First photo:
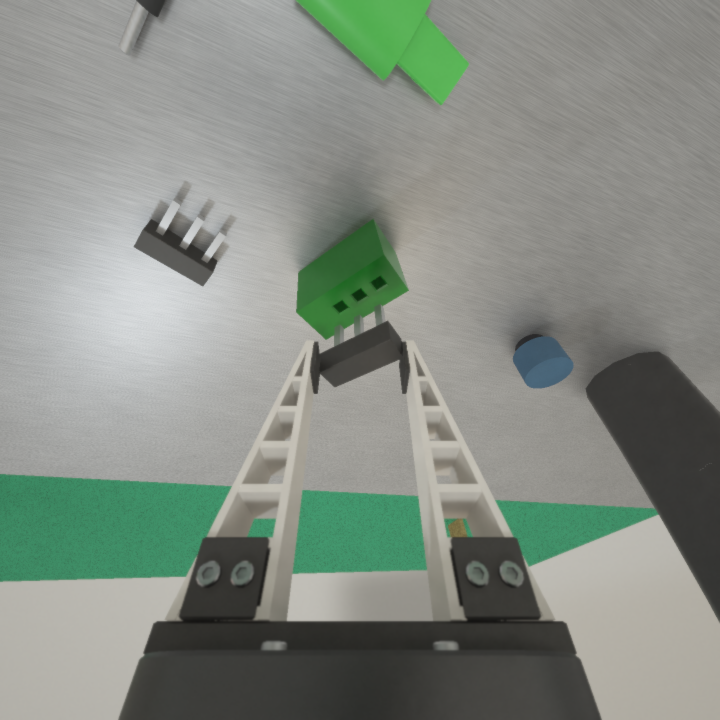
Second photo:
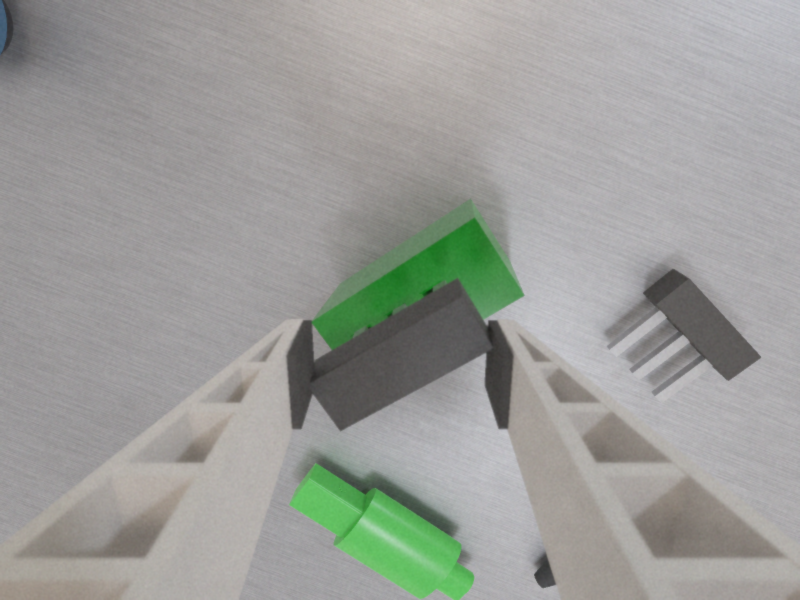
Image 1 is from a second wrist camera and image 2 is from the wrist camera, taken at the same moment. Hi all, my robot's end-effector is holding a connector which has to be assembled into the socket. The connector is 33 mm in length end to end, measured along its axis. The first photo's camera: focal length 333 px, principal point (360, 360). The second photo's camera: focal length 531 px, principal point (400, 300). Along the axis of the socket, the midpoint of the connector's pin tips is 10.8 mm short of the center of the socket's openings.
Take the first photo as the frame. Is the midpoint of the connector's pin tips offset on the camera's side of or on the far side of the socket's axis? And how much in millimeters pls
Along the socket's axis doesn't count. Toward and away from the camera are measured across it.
6 mm to the far side
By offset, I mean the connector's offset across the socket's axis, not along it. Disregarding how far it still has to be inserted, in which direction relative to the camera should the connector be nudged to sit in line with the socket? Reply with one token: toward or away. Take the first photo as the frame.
toward
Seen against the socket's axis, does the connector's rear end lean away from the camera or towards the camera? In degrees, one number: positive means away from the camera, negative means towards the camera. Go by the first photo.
-1
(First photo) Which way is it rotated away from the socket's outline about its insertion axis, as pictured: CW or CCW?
CW
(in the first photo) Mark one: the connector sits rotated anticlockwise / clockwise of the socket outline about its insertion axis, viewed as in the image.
clockwise
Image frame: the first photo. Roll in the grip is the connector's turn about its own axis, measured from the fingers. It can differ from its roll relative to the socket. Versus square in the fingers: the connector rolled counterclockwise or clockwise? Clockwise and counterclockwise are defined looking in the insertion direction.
Counterclockwise
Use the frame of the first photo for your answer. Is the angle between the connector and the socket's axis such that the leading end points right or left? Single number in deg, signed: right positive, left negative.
4
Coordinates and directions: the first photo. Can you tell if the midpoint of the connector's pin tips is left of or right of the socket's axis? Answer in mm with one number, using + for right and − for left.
-2
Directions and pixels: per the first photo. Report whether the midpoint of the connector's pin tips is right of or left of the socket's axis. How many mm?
2 mm left
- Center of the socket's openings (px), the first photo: (359, 296)
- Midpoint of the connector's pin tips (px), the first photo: (358, 318)
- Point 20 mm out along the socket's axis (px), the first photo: (363, 320)
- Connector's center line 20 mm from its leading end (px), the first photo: (359, 344)
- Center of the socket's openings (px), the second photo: (401, 319)
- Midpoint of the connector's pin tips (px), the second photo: (402, 312)
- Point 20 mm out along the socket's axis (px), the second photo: (393, 346)
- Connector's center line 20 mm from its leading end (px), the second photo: (400, 341)
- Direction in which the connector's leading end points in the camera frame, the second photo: [0.03, -0.31, 0.95]
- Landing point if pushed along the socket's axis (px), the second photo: (406, 299)
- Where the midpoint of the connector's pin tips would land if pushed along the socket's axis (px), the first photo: (356, 305)
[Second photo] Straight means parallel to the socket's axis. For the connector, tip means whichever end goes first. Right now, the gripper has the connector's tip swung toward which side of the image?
Left
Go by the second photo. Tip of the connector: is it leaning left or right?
Left.
